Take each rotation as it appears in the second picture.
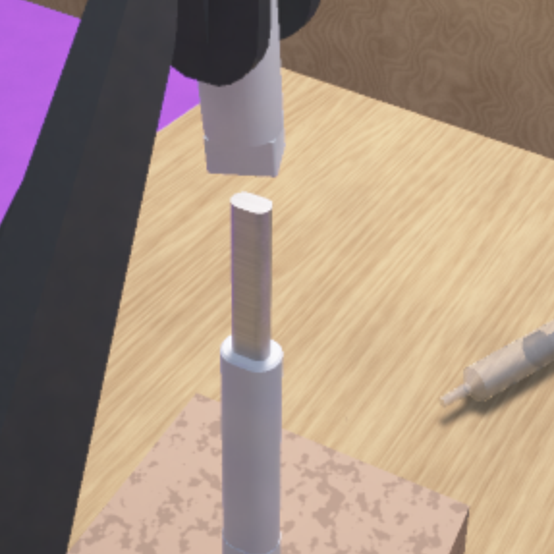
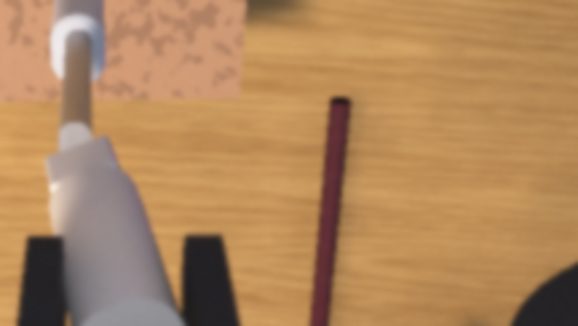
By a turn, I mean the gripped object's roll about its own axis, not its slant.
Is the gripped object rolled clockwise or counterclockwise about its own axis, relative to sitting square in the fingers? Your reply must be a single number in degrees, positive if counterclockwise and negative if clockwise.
18.9
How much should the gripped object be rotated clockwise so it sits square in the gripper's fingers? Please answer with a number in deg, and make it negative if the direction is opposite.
18.9
